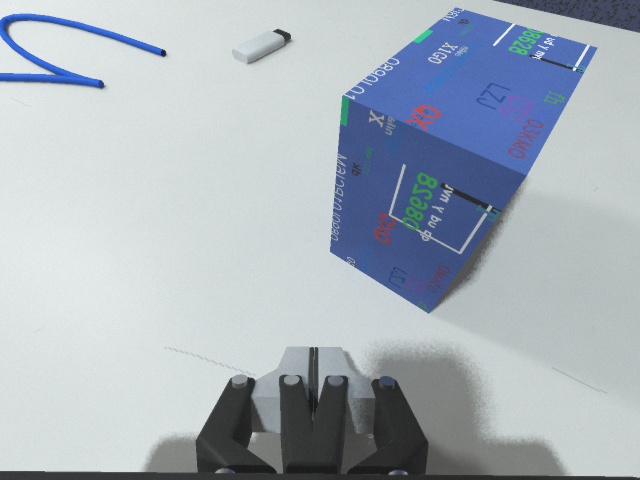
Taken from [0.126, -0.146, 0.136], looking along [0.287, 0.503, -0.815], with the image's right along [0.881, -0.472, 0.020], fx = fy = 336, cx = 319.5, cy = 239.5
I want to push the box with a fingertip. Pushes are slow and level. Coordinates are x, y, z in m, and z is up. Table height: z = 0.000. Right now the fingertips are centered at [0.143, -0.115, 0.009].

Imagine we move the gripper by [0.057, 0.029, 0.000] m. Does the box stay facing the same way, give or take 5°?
Yes
